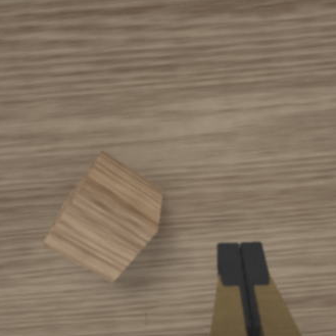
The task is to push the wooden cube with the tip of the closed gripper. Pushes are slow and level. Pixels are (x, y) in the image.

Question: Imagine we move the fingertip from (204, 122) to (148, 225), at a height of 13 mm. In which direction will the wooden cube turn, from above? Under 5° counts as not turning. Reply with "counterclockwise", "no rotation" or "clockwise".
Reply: clockwise
